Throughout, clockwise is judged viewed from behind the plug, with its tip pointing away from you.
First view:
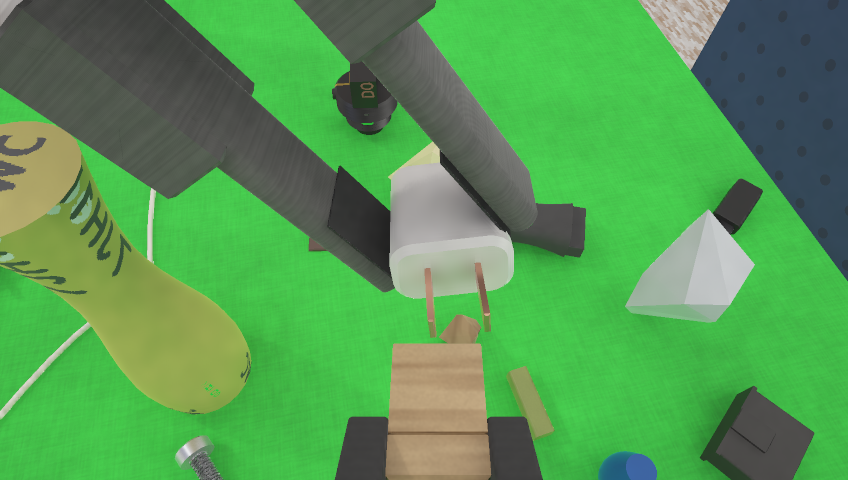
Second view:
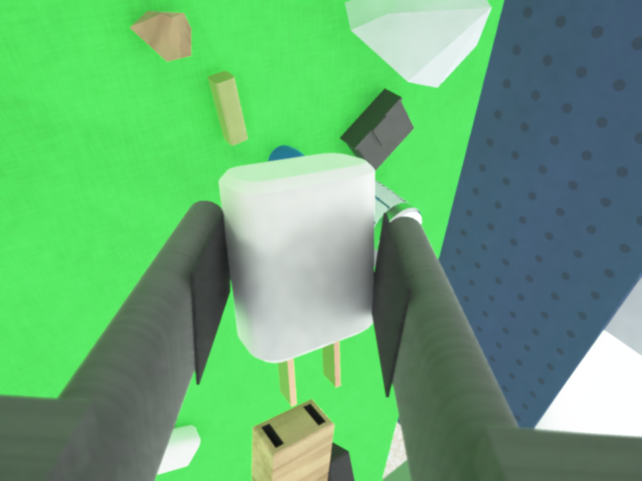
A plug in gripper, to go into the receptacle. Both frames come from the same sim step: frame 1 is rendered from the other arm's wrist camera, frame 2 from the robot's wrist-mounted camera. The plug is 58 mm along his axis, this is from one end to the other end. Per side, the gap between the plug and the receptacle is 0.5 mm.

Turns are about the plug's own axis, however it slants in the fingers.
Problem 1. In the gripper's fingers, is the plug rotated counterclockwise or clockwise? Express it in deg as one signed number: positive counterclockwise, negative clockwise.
30
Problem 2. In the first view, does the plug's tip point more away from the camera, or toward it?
toward
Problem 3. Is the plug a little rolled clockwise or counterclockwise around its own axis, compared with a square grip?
counterclockwise
